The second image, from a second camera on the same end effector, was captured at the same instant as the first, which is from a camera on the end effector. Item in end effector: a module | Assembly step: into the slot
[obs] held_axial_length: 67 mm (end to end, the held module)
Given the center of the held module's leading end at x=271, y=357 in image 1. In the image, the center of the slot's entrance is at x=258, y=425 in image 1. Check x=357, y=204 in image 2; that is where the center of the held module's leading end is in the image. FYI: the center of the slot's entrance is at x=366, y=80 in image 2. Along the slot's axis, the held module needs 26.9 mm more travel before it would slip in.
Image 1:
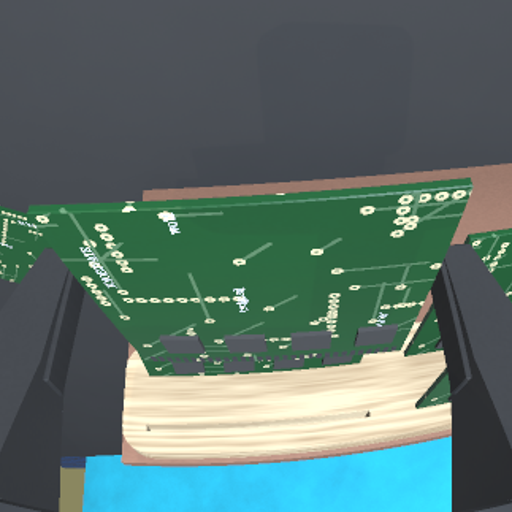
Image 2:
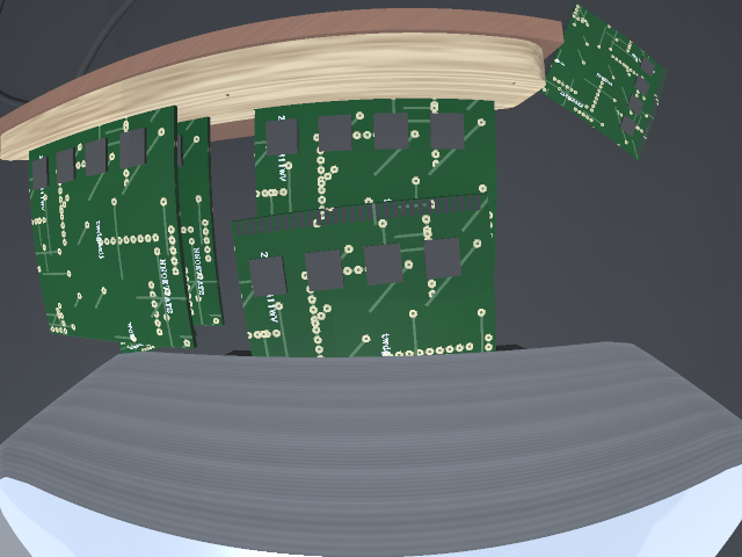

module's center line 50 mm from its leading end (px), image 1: x=253, y=260
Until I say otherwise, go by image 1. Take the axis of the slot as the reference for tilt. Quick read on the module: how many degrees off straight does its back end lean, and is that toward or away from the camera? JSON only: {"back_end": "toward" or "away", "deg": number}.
{"back_end": "toward", "deg": 4.8}
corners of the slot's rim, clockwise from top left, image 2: x=227, y=94, x=513, y=82, x=510, y=84, x=231, y=96
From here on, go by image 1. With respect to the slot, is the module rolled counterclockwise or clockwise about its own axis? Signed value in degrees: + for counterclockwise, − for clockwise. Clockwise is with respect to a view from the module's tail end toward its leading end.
-3.9
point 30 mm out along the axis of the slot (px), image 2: x=369, y=220
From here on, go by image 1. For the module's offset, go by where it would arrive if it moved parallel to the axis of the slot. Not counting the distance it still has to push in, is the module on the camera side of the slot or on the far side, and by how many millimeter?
On the far side, 10.3 mm.
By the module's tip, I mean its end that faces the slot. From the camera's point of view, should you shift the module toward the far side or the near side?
The near side
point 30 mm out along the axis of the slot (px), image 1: x=259, y=392
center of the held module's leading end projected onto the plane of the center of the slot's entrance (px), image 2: x=354, y=93
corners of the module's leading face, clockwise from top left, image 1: x=150, y=355, x=395, y=345, x=395, y=351, x=150, y=361
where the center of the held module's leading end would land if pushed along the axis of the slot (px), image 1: x=269, y=392
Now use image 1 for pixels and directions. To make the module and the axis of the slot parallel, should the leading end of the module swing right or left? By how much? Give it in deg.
left, 4.5 deg
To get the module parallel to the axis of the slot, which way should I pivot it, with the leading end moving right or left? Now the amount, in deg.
left, 4.5 deg
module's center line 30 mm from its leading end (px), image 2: x=370, y=327
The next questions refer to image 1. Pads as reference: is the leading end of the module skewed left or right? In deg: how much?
right, 4.7 deg
